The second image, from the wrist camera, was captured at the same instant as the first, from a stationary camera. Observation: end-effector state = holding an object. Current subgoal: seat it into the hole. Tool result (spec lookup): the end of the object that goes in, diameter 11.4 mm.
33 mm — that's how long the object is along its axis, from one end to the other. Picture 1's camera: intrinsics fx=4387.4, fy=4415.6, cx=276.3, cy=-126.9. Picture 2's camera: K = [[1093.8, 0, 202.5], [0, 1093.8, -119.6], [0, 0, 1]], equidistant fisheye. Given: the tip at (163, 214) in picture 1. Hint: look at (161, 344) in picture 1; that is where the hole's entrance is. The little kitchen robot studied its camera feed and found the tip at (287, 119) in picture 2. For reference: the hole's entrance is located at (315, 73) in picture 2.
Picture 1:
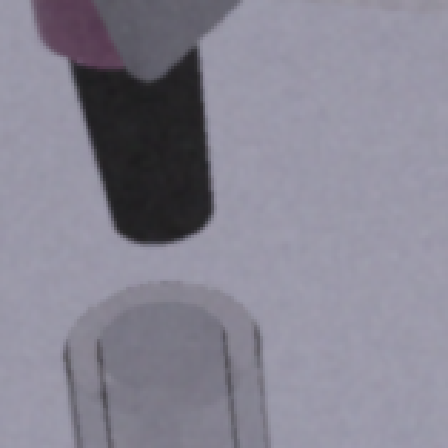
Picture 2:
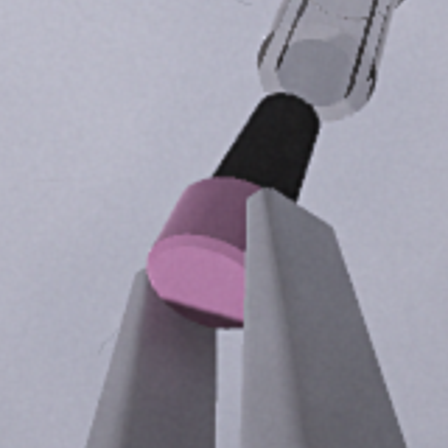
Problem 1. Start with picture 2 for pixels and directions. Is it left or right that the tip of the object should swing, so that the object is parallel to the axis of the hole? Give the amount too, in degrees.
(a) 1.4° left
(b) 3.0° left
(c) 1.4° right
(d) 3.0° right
b
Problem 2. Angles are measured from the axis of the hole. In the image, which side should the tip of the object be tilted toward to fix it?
Left
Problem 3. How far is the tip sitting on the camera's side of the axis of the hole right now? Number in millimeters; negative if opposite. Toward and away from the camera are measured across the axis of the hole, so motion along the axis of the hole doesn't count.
+1.0
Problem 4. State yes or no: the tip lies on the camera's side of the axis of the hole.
yes
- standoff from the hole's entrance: 14.4 mm
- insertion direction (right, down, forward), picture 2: [0.27, -0.38, 0.88]
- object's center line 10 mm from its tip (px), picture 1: (146, 123)
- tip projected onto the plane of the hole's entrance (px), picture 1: (177, 335)
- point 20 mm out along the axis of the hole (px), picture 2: (287, 151)
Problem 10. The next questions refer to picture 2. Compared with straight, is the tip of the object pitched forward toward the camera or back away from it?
The tip is pitched forward toward the camera.
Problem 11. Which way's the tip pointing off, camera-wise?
Toward the camera.
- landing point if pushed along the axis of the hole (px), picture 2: (307, 65)
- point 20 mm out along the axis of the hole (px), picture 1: (142, 175)
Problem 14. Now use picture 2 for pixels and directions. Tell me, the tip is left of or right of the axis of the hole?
left
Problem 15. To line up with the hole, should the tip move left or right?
right
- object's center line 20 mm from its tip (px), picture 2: (242, 216)
